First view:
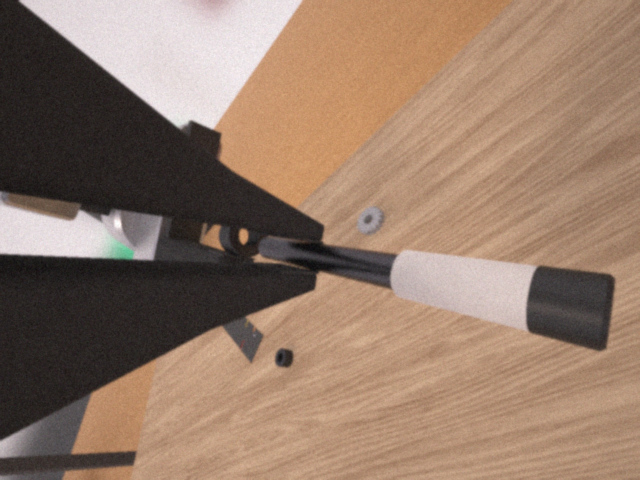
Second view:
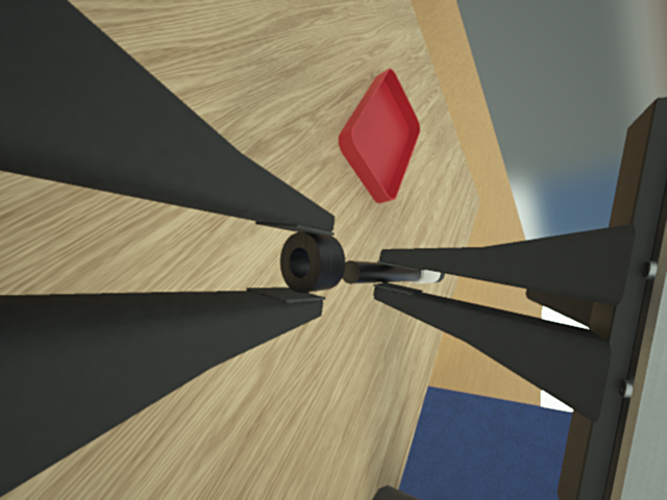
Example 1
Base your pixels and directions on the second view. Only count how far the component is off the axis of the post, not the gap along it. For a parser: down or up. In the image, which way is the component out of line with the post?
up

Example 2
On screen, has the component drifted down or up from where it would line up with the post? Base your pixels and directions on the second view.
Up

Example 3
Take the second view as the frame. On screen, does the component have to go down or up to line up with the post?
Down

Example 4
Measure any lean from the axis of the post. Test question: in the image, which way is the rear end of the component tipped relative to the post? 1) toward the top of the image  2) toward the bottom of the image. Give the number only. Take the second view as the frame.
2

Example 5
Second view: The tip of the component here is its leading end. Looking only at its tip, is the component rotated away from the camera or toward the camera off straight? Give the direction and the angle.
Toward the camera, 4°
